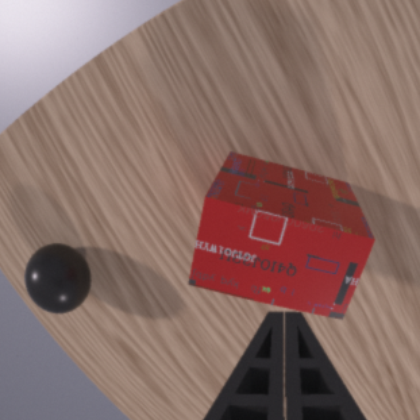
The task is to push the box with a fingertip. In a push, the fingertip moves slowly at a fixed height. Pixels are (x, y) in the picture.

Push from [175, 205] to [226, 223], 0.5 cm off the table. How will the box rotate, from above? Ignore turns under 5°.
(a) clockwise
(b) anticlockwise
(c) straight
b
